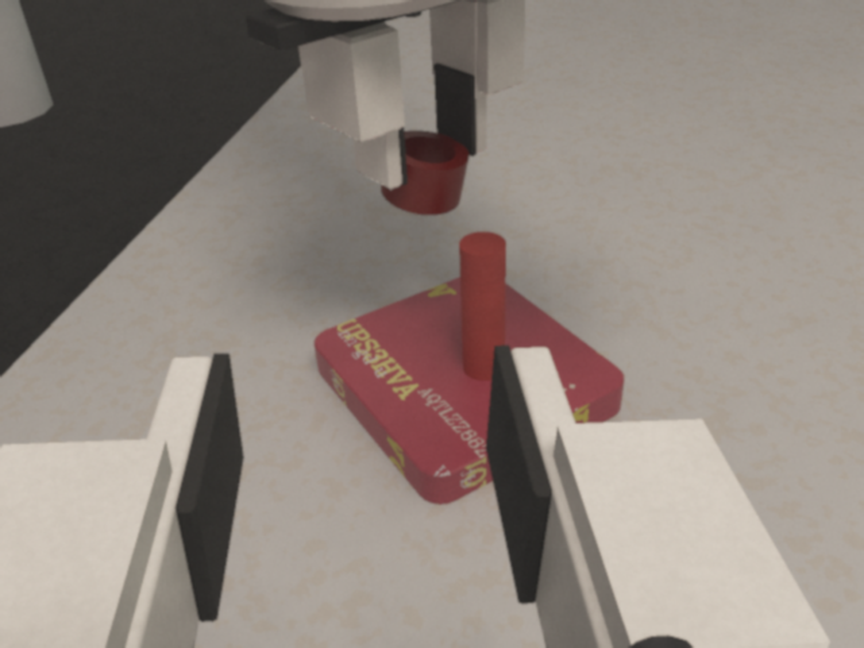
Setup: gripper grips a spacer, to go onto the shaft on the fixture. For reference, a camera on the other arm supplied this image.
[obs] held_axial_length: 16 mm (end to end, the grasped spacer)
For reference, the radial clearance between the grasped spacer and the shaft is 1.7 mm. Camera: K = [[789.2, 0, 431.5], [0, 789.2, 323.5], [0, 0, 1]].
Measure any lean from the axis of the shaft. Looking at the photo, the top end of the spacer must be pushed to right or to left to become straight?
left

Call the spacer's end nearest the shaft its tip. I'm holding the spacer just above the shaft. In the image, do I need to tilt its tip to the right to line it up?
Yes

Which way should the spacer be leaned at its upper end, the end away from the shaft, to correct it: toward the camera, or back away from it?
Back away from it

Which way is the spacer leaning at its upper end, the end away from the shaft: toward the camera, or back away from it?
Toward the camera

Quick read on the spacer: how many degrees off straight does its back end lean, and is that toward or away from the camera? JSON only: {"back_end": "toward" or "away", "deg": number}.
{"back_end": "toward", "deg": 2}

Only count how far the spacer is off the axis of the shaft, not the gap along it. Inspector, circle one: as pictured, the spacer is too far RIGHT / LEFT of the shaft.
Left

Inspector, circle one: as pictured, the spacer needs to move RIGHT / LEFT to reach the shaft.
Right

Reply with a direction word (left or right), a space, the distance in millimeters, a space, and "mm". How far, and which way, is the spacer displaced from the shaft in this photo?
left 18.4 mm

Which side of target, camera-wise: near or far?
Far.
